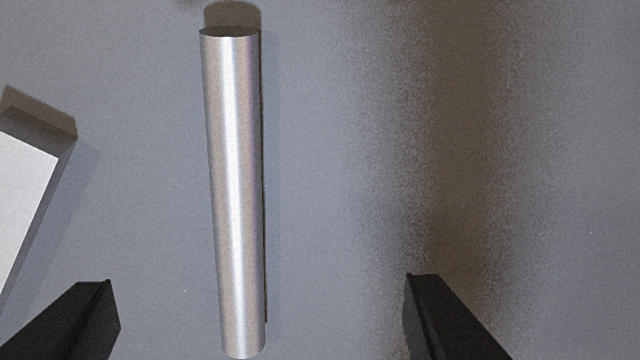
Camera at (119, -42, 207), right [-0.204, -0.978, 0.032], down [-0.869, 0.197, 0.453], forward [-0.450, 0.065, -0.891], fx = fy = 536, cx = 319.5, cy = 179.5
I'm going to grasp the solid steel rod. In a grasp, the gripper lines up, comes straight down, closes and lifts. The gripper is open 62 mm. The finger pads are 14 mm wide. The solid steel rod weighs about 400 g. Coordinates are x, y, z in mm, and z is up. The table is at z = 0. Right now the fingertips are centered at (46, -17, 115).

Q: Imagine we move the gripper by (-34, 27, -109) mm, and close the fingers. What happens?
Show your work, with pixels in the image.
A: Open fingertips: (163, 208) and (308, 205)
Their height above the table: 6 mm
Way in: clear.
The fingers overlap it by 15 mm from their tips.
Width at the pads: 20 mm
Once gripped, the pads press on it head-on.
Weight: about 400 g
Center of mass: (237, 209), 2 mm horizontally from the middle of where it's gripped
The pads can hold that.
Answer: It's held firmly, and lifts cleanly.

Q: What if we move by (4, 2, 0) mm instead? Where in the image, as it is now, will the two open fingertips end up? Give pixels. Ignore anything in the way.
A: (99, 290) and (391, 283)

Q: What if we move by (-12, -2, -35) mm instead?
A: (175, 253) and (393, 249)

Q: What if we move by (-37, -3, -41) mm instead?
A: (208, 305) and (405, 300)

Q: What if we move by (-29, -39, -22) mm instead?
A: (318, 307) and (544, 302)

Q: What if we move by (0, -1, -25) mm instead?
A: (149, 238) and (389, 233)

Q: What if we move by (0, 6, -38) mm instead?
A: (138, 217) and (360, 213)
